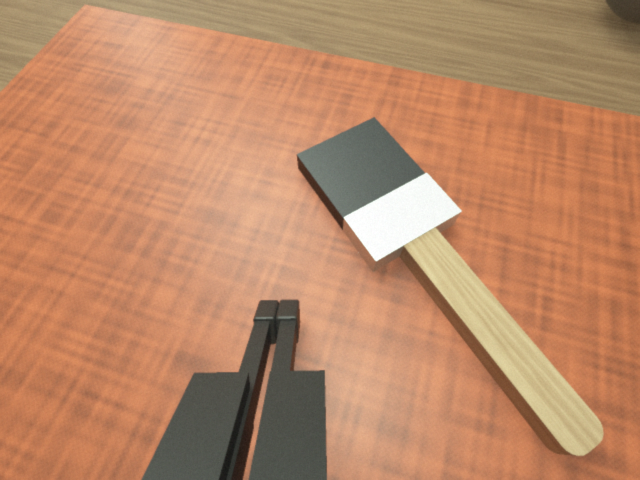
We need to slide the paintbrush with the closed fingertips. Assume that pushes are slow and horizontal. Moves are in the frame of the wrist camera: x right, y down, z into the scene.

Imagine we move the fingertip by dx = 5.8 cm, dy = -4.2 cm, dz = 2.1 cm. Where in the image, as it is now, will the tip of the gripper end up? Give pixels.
(403, 217)

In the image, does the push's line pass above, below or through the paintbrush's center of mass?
Above it

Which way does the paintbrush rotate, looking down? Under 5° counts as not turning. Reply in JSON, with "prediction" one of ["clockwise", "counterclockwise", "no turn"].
{"prediction": "clockwise"}

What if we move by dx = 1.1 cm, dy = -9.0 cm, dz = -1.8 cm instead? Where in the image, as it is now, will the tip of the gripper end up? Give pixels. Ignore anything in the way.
(303, 87)
